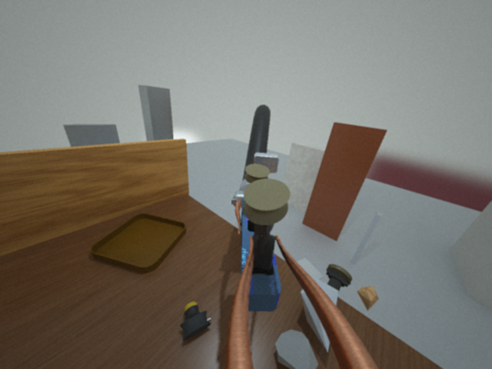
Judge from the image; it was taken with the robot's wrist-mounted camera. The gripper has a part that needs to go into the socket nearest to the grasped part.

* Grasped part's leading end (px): (261, 259)
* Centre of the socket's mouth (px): (260, 263)
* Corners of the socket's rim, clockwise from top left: (248, 253), (271, 254), (274, 275), (249, 274)
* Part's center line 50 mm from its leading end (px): (264, 219)
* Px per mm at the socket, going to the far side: 0.8
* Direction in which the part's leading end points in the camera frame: [-0.02, 0.90, 0.44]
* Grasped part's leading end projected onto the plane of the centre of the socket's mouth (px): (261, 262)
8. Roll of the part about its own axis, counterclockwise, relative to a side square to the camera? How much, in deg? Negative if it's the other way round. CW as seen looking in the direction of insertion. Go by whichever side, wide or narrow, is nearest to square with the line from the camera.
-6
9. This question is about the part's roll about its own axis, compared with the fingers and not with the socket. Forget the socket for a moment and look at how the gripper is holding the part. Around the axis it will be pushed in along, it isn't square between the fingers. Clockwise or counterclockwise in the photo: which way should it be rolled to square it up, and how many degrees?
counterclockwise, 16 degrees
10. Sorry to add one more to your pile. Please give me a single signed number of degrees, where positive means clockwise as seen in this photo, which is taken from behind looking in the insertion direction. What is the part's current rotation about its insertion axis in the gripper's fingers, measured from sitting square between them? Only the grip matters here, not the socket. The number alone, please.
16
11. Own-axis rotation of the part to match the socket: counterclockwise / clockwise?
Counterclockwise
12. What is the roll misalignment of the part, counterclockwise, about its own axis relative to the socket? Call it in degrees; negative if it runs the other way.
-16
